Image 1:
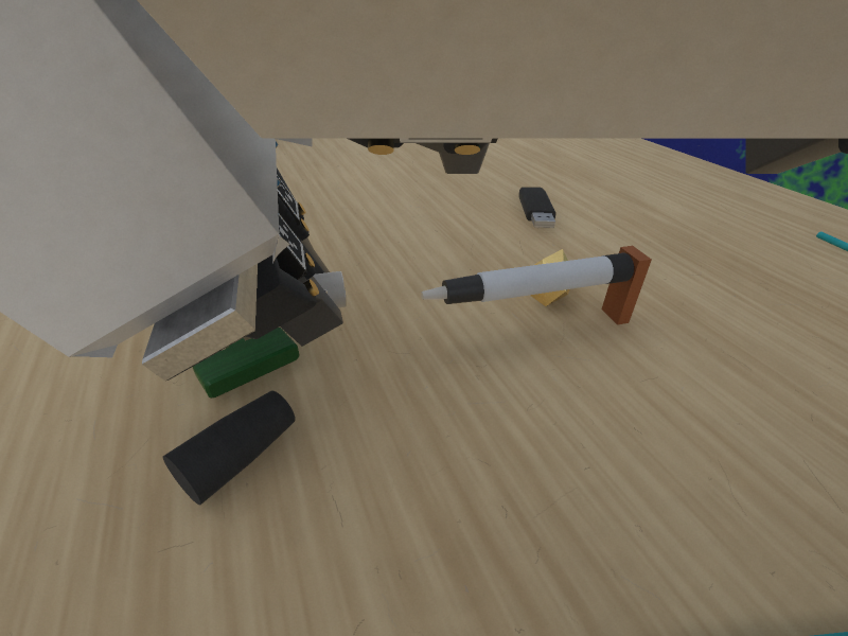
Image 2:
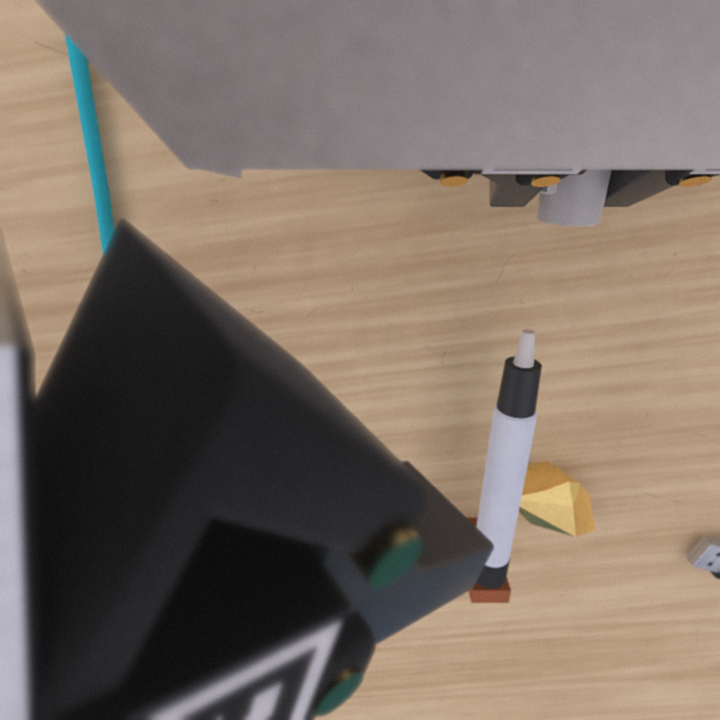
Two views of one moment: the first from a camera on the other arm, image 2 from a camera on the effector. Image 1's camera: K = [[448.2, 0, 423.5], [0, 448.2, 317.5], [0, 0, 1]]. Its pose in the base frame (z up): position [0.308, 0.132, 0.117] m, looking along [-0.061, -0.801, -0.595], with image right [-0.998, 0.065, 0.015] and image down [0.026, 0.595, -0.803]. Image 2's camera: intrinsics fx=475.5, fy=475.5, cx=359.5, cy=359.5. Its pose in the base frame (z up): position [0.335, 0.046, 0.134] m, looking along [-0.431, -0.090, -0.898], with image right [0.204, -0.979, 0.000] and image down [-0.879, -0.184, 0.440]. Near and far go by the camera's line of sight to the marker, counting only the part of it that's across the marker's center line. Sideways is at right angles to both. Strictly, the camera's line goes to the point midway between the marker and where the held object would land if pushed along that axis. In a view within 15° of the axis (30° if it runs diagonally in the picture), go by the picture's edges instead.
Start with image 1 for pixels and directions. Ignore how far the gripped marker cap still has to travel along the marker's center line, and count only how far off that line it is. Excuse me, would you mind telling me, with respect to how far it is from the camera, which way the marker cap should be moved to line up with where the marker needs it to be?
Farther from the camera
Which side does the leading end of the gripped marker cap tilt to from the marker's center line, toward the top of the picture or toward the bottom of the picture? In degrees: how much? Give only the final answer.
0.0°
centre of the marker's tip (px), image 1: (422, 295)
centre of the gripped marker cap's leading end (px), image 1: (343, 289)
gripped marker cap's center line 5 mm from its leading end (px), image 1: (329, 290)
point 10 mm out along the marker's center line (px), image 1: (395, 299)
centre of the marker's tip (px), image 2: (528, 331)
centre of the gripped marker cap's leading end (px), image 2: (567, 220)
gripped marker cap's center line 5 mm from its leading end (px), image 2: (571, 196)
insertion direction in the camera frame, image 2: [0.00, 0.90, 0.44]
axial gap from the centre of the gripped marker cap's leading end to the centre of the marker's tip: 28 mm
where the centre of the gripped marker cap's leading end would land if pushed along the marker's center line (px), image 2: (544, 341)
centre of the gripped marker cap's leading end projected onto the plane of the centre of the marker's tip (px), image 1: (421, 278)
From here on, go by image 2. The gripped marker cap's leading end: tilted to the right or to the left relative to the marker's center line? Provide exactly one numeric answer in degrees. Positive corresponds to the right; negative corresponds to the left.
0.0
